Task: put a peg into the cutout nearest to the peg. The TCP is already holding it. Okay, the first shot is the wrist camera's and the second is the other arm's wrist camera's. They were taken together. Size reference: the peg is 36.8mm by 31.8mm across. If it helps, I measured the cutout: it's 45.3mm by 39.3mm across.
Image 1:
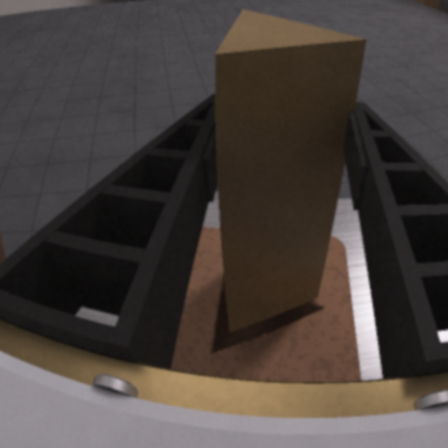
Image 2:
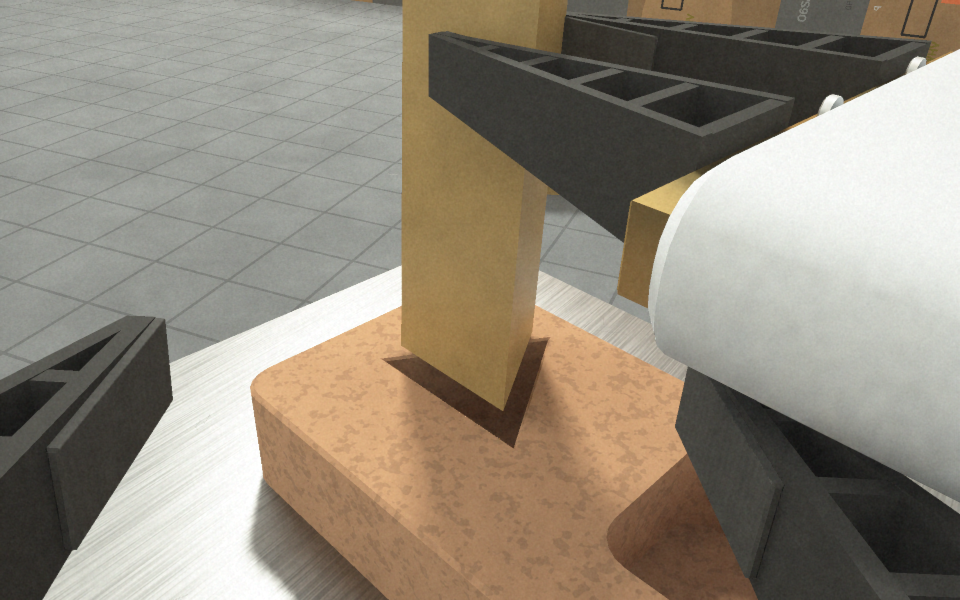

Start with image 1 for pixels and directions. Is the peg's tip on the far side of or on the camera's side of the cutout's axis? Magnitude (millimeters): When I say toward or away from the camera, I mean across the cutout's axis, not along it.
4.0 mm to the far side

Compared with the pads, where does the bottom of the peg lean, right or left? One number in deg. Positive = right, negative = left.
-1.4

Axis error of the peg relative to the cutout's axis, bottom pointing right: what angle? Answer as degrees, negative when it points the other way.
-1.4

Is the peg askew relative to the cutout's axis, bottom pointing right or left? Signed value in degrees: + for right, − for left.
-1.4

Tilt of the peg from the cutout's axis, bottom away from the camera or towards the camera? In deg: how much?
0.0°
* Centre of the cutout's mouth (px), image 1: [253, 305]
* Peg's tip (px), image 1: [262, 294]
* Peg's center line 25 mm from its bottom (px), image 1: [263, 254]
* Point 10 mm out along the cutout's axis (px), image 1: [253, 291]
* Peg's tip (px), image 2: [478, 360]
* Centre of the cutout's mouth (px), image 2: [482, 377]
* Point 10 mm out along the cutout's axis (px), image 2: [483, 345]
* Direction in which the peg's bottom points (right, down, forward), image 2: [-0.06, 0.86, 0.50]
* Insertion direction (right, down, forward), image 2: [-0.04, 0.85, 0.52]
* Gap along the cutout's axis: 1.5 mm
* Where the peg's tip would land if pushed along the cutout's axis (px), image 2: [478, 365]
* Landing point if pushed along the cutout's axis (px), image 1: [262, 296]

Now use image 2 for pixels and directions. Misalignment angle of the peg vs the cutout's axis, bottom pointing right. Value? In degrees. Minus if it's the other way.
-0.9
